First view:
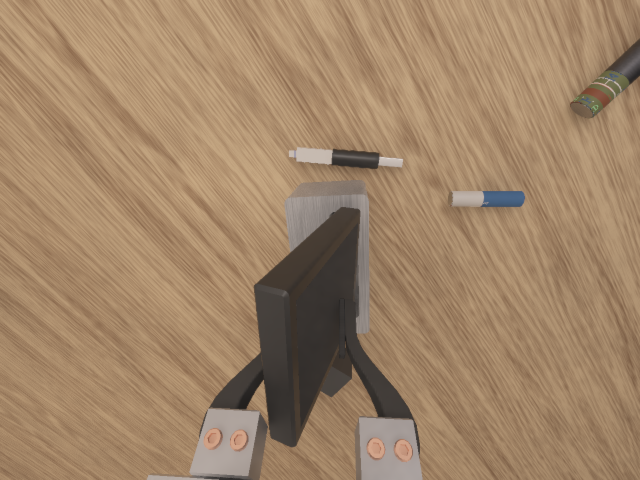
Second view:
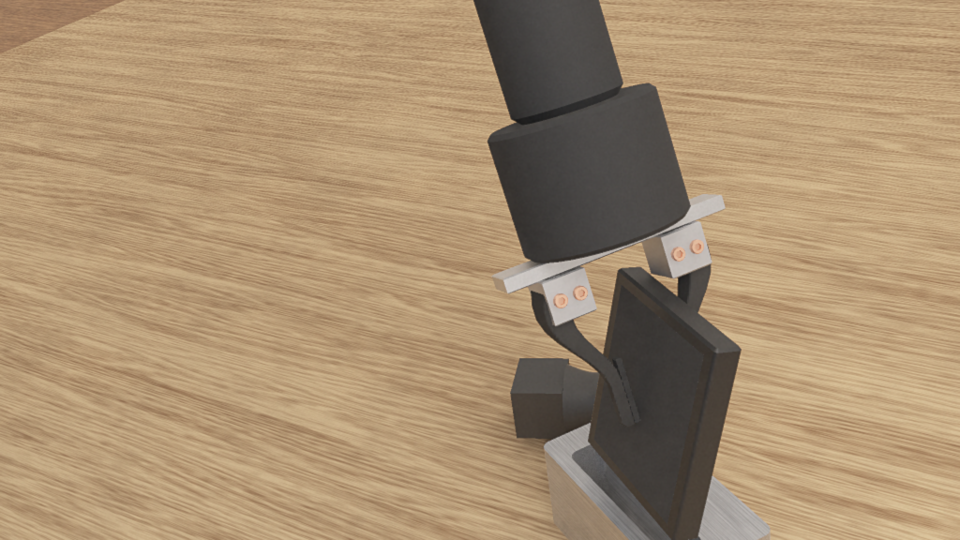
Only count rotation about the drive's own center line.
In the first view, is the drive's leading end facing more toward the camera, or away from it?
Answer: away
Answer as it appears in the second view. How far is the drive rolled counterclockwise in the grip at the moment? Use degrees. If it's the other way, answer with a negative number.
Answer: 0
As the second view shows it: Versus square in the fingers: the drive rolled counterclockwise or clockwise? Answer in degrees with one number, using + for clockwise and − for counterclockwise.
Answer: 0
